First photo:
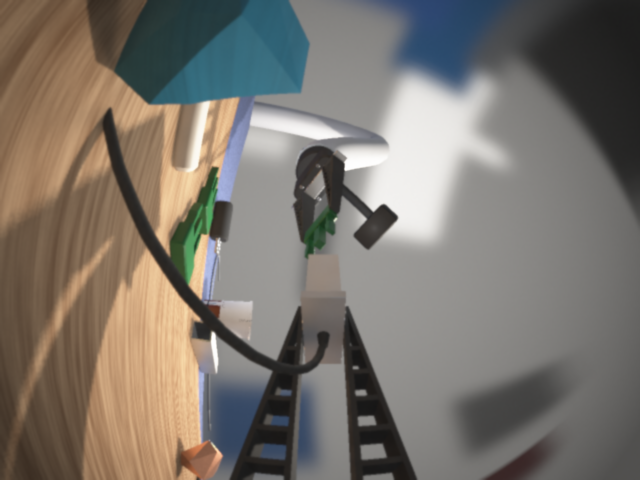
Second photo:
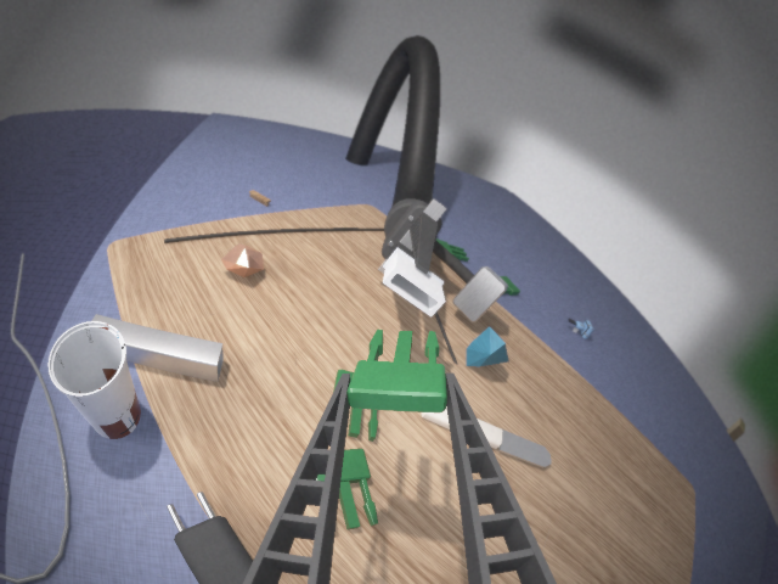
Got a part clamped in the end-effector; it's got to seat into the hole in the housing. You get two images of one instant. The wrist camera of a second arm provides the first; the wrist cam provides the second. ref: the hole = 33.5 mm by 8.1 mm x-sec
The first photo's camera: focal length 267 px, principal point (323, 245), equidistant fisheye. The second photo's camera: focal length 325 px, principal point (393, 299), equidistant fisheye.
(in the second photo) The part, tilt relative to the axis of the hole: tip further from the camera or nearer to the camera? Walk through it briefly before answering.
Tip at (405, 336)
50 mm back along its center line: (396, 402)
If it were straight, that would be at (404, 408)
The difference has a component of 5.3 px nearer to the camera
At about 1.98 px/mm, that's 5.3 / 1.98 = 2.7 mm
Its tail end leans asin(2.7 / 50) = 3° that way, so its tip points further from the camera
Answer: further
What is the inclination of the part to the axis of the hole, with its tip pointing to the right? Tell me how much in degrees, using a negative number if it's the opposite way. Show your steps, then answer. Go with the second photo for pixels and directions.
Tip at (405, 336)
50 mm back along its center line: (396, 402)
If it were straight, that would be at (404, 408)
The difference has a component of 8.1 px to the left
At about 2.79 px/mm, that's 8.1 / 2.79 = 2.9 mm
Its tail end leans asin(2.9 / 50) = 3° that way, so its tip points to the right
Answer: +3
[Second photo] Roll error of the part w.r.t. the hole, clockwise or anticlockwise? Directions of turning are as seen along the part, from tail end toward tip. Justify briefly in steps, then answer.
Across its tip, its midline runs from (376, 335) to (435, 337)
Matched to the hole, that would run from (382, 319) to (428, 352)
So it's rolled about 38° anticlockwise
Answer: anticlockwise
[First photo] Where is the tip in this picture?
(319, 245)
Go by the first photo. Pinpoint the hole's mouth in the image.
(323, 286)
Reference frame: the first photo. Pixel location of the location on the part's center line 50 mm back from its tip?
(320, 222)
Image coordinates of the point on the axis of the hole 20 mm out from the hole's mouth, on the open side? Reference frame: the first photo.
(323, 266)
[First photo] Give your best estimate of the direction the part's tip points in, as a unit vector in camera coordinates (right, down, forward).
[-0.01, 0.41, -0.91]
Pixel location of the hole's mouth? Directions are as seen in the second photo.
(414, 292)
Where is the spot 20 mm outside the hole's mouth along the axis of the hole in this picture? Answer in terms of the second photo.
(414, 306)
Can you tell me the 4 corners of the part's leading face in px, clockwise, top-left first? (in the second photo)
(376, 329), (435, 331), (435, 343), (377, 340)
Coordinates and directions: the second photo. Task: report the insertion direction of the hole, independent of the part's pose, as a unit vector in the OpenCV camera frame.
[0.04, -0.42, 0.90]
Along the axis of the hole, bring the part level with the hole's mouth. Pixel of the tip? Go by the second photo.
(406, 291)
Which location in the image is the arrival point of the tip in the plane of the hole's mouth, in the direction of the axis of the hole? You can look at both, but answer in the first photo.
(318, 293)
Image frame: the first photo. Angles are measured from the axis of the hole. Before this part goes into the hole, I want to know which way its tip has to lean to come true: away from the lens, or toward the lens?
Away from the lens
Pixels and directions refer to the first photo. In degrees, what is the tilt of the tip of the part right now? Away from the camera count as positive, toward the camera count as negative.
-5°
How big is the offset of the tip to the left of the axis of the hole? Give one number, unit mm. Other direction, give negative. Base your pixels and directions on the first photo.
+2.7
